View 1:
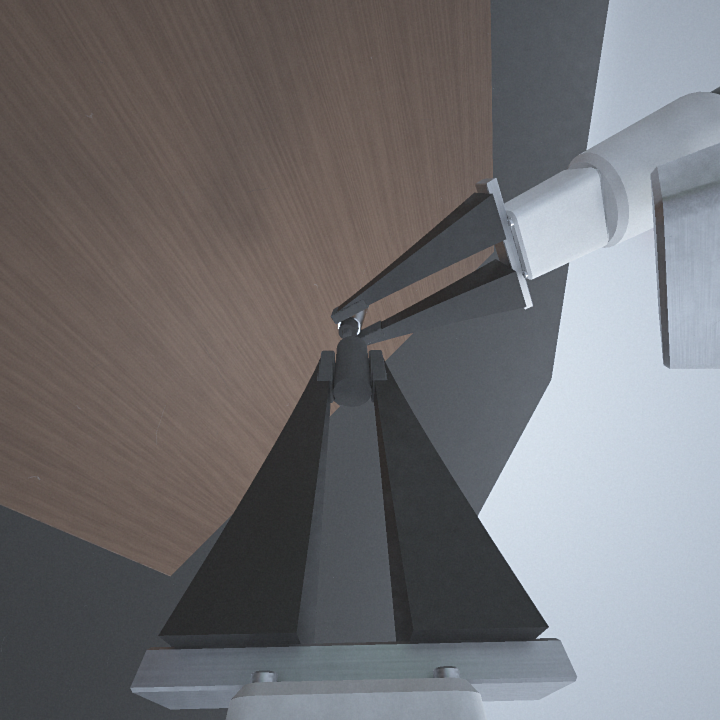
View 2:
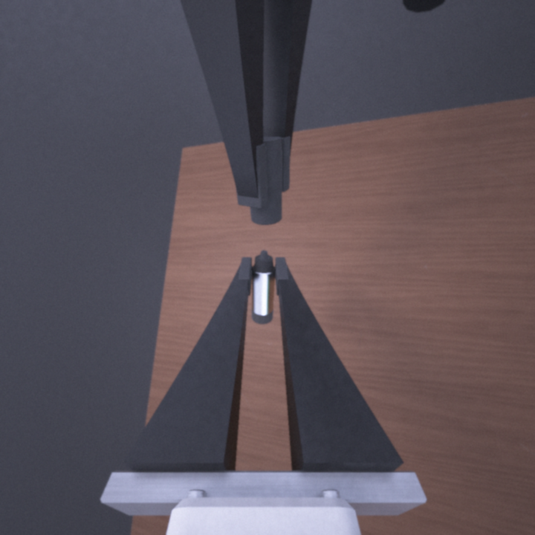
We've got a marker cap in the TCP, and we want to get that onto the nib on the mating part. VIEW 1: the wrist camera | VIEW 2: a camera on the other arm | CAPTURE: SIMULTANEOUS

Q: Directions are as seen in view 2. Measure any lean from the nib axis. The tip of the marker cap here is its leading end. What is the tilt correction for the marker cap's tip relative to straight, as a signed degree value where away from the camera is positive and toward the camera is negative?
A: -9°
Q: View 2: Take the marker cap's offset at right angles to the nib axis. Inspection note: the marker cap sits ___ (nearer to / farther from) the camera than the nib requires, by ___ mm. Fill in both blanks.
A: Nearer to, 11.8 mm
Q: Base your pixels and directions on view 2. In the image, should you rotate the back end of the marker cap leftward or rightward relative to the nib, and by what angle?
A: Rightward, 5°
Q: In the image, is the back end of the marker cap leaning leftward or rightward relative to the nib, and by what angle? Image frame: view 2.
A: Leftward, 5°
